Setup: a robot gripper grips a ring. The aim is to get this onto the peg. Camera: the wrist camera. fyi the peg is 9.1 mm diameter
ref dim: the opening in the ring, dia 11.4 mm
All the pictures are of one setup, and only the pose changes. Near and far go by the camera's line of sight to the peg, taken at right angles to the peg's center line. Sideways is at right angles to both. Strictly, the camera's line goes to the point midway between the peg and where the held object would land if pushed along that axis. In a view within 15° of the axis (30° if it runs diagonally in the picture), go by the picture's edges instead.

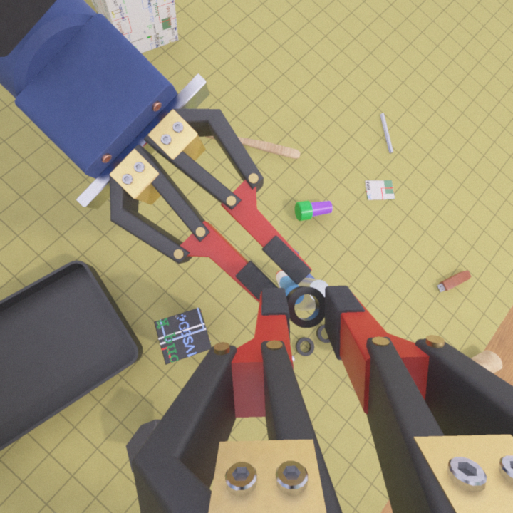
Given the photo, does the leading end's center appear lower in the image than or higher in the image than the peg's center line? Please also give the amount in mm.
Lower, 4.0 mm
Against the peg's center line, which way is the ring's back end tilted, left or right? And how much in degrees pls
Right, 11 degrees
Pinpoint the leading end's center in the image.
(303, 305)
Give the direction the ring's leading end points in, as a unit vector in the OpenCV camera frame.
[-0.16, 0.00, 0.99]

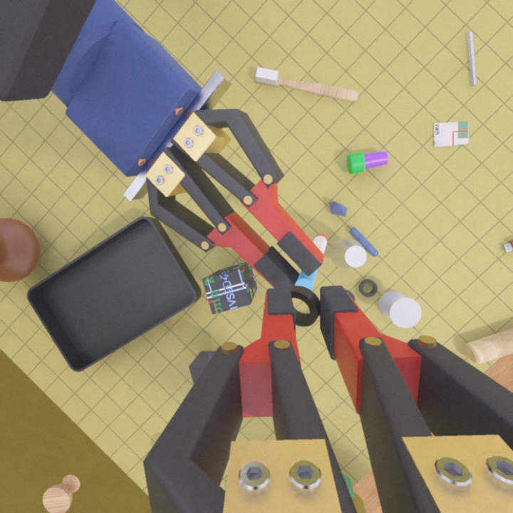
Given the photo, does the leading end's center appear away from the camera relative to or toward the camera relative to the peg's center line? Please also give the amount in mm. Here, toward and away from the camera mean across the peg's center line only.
Toward, 2.7 mm
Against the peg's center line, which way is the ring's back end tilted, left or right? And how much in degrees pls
Left, 12 degrees
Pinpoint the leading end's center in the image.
(302, 302)
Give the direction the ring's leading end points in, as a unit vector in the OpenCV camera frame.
[0.51, -0.43, 0.75]

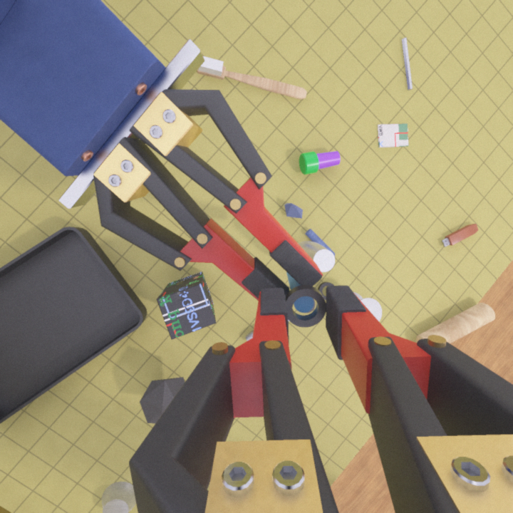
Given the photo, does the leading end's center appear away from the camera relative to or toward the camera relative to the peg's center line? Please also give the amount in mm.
0.0 mm
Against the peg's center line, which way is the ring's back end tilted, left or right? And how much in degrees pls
0 degrees
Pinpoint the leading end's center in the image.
(303, 303)
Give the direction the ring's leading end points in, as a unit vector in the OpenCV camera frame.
[0.02, -0.26, 0.97]

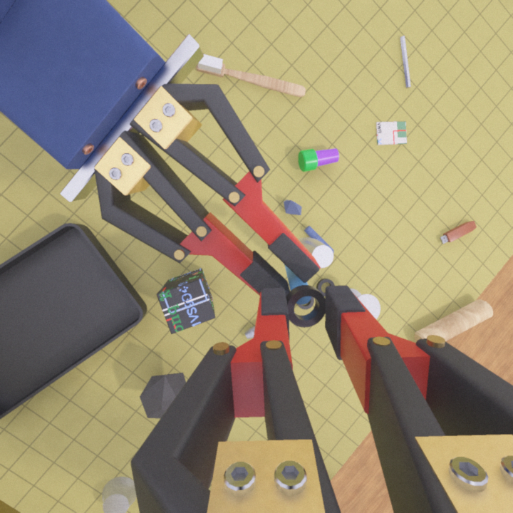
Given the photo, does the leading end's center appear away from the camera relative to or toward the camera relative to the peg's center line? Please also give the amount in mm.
Away, 2.7 mm
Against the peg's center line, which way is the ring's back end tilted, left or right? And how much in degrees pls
Right, 10 degrees
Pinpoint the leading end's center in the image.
(303, 303)
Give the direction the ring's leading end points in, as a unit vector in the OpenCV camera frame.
[-0.17, -0.25, 0.95]

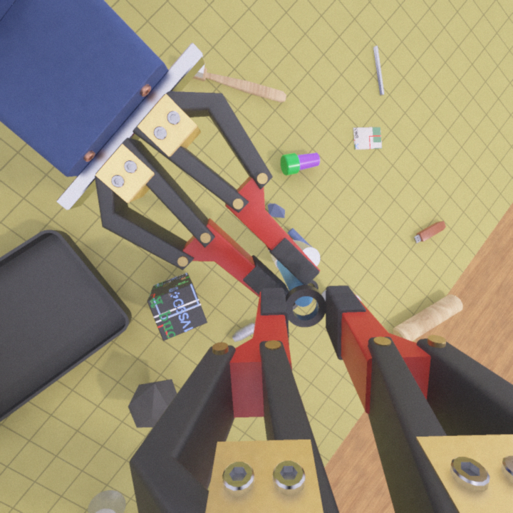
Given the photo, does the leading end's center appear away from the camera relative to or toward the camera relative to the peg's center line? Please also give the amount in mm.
Toward, 0.9 mm
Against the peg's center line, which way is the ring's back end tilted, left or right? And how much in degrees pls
Left, 3 degrees
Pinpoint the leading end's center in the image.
(303, 303)
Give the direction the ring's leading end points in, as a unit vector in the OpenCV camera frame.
[-0.02, -0.25, 0.97]

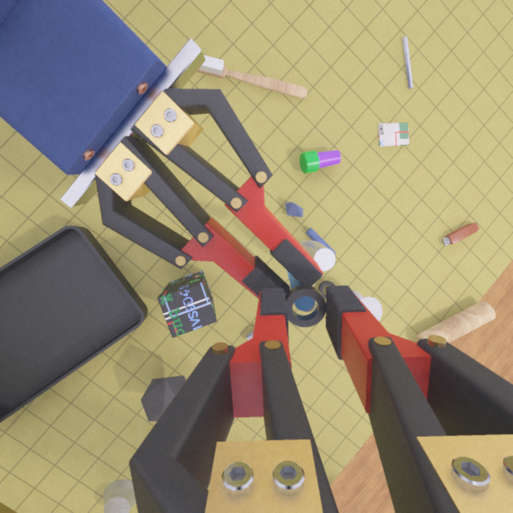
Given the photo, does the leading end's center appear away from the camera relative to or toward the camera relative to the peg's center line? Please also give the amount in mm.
Away, 0.3 mm
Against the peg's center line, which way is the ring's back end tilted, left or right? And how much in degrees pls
0 degrees
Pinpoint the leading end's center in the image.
(304, 303)
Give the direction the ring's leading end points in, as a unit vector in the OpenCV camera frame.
[0.02, -0.26, 0.97]

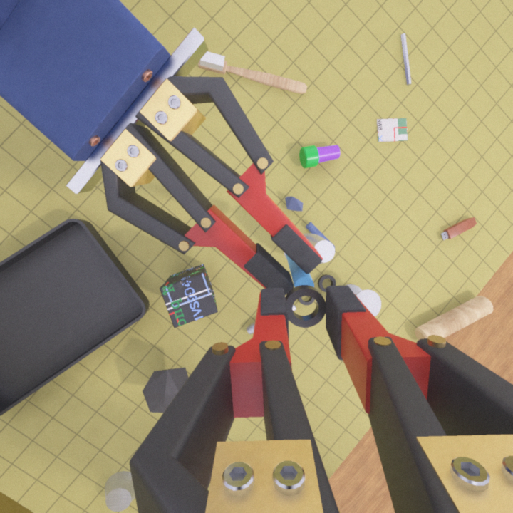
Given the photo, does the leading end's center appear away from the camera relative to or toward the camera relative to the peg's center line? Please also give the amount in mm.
Away, 5.6 mm
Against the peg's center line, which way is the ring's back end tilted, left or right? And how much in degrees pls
Right, 2 degrees
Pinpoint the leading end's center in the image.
(303, 303)
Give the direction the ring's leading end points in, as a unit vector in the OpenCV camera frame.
[0.00, -0.22, 0.97]

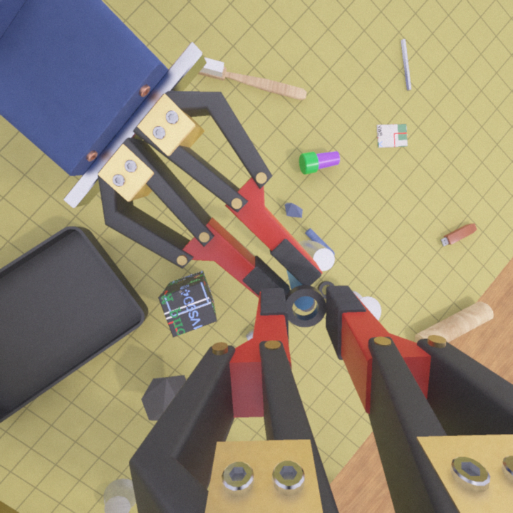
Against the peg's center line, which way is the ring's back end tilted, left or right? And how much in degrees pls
0 degrees
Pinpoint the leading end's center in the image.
(303, 303)
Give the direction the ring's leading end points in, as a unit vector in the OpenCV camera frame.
[0.02, -0.26, 0.97]
